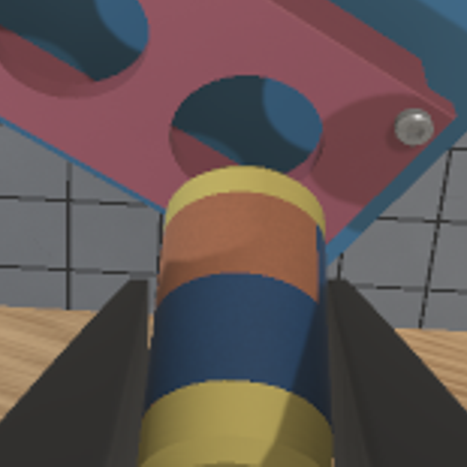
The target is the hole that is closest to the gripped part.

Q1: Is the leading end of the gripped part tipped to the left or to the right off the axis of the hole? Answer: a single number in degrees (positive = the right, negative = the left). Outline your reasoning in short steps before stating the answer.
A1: Leading end at [245, 210]
30 mm back along its center line: [237, 403]
If it were straight, that would be at [244, 386]
The difference has a component of 6.9 px to the left
At about 7.43 px/mm, that's 6.9 / 7.43 = 0.9 mm
Its rear end leans asin(0.9 / 30) = 2° that way, so its leading end points to the right
So: 2
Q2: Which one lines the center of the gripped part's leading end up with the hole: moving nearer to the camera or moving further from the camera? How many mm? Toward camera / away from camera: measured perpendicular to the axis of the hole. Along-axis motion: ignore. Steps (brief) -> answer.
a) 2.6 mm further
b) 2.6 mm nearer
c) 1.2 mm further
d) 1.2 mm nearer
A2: Leading end at [245, 210], hole at [246, 138]
Gap along the axis ≈ 19.1 mm
Pushed straight in, it lands at [246, 127]
Its miss has a component of 11.4 px nearer to the camera
Scale that way ≈ 4.47 px/mm
Offset = 11.4 / 4.47 = 2.6 mm
So: a
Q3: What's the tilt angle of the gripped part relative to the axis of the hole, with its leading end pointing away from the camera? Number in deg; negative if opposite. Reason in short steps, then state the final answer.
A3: If it were straight, the gripped part would be seen about 45° from end-on
It's seen about 52° from end-on
Its rear end leans 52 - 45 = 7° further from the camera, so its leading end points nearer to the camera
So: -7
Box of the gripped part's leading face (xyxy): [180, 165, 311, 253]
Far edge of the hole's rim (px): [246, 198]
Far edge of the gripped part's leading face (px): [245, 253]
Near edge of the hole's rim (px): [247, 75]
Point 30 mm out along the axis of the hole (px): [245, 280]
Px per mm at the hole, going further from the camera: 4.4
